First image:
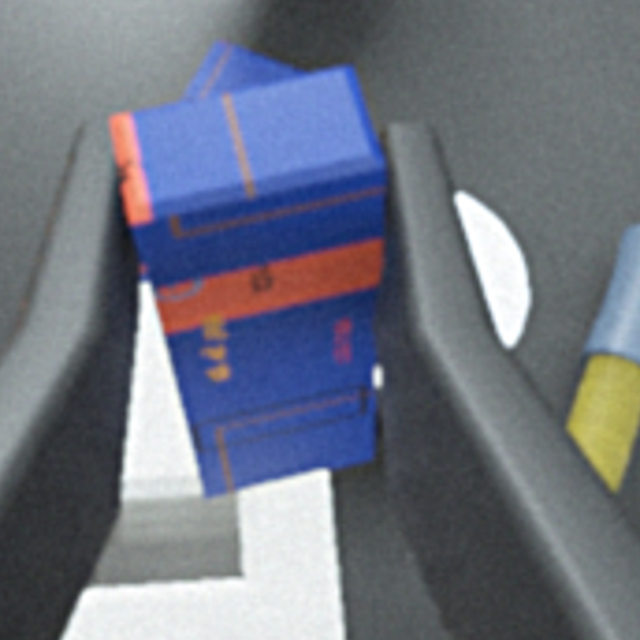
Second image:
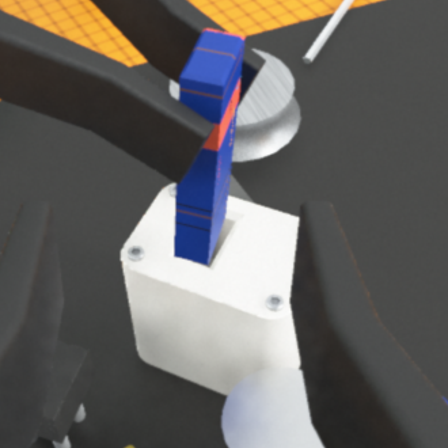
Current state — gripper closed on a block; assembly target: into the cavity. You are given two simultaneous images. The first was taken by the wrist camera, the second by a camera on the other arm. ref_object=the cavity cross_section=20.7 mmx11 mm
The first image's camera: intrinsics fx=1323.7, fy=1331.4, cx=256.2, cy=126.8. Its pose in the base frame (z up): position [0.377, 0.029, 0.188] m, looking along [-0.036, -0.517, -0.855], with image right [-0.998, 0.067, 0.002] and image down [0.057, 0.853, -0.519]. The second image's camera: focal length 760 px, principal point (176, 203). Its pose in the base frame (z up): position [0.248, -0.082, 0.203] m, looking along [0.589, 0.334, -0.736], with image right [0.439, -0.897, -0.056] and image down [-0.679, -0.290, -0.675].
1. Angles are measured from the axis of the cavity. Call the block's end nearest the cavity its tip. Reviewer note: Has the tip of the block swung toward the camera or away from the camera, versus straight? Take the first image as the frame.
The tip has swung 4° toward the camera.
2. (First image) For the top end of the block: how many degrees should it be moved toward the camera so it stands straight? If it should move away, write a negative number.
+4°
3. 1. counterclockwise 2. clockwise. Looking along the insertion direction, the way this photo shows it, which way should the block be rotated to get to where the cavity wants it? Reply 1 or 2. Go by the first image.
2
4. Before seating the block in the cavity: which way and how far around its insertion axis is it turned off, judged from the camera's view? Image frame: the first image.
counterclockwise 9°
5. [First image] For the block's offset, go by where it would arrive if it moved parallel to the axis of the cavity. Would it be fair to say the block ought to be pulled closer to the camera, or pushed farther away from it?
pulled
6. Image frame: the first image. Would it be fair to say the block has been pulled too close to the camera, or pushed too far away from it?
pushed
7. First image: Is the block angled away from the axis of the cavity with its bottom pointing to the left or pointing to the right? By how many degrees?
Right, 3 degrees
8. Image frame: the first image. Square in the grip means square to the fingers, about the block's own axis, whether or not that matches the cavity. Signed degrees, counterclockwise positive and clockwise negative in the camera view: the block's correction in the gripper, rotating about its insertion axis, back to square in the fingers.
-13°
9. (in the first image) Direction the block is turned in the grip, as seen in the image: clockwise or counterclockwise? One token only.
counterclockwise
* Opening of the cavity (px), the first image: (159, 536)
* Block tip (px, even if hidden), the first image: (279, 441)
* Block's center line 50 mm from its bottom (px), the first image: (254, 219)
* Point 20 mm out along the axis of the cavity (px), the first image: (148, 490)
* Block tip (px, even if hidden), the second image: (200, 237)
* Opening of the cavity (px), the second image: (207, 234)
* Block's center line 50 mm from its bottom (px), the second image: (210, 97)
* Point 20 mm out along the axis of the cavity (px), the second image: (205, 190)
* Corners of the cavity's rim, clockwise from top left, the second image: (205, 206), (236, 216), (209, 264), (177, 252)
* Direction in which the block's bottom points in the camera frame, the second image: [-0.02, 0.69, 0.72]
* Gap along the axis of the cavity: 17.6 mm
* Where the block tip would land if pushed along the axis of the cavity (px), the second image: (202, 275)
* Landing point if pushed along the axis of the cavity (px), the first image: (276, 485)
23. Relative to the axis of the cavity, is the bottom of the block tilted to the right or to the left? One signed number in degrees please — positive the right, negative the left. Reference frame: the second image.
-5
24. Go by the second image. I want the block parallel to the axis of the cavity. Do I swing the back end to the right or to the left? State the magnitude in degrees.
Left, 5 degrees
